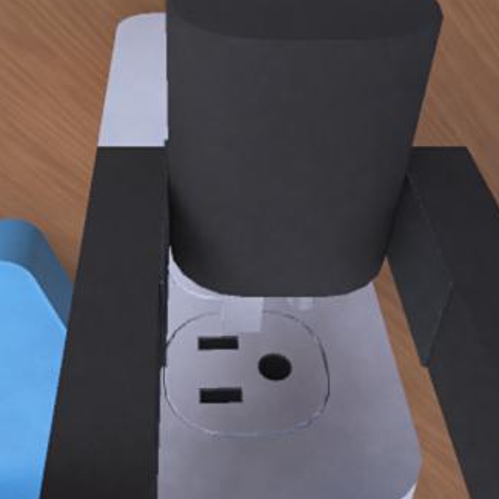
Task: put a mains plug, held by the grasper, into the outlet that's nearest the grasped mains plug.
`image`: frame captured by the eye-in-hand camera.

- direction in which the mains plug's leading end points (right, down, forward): [0.00, 0.79, 0.62]
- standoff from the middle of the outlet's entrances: 23 mm
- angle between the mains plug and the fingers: 90°
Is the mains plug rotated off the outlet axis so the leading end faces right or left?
left
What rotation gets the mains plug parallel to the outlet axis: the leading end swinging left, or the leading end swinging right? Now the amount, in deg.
right, 2°
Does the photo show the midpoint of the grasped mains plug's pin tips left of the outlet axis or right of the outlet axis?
right
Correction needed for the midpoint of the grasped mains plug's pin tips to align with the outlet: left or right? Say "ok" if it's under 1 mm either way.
left
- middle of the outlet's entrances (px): [245, 367]
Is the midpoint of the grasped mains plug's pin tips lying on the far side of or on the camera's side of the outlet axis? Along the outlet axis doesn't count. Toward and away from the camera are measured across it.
camera's side
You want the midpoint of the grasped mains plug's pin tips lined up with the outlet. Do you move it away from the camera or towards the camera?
away
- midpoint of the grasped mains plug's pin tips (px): [267, 301]
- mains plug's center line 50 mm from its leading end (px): [295, 43]
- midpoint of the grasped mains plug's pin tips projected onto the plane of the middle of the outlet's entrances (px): [263, 380]
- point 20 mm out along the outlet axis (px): [246, 299]
